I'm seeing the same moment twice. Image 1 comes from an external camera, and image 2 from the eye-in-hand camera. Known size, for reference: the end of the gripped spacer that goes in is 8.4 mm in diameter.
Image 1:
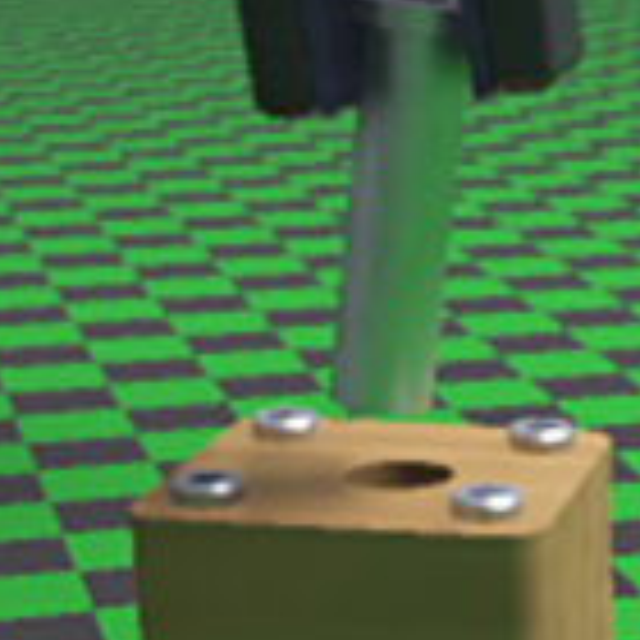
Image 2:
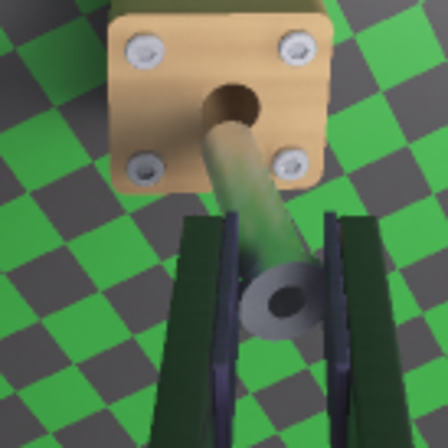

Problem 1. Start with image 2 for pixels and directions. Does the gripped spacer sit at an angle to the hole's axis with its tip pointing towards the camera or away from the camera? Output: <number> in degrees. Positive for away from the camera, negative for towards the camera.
-0.8

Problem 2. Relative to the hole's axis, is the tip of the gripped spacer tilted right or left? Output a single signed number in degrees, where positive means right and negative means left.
-8.2

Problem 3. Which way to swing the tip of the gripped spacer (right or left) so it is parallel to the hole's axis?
Right

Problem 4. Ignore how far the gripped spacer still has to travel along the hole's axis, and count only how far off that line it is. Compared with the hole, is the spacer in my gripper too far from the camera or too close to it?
It's too far from the camera.

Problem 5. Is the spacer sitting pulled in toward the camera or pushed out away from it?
Pushed out away from the camera, 2.0 mm.

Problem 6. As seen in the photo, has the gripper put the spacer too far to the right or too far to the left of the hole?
It has put it too far to the left.

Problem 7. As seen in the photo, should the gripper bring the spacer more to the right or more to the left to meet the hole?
It should bring it more to the right.
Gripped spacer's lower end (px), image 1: [379, 401]
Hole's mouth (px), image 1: [400, 474]
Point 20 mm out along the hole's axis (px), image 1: [391, 233]
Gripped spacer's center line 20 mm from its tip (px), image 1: [405, 156]
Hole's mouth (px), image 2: [231, 109]
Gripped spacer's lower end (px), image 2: [228, 146]
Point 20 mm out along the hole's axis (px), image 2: [242, 189]
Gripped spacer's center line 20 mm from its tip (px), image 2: [261, 233]
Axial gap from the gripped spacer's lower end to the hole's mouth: 6.7 mm
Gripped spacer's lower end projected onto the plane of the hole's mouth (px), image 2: [225, 121]
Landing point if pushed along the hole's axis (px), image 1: [382, 481]
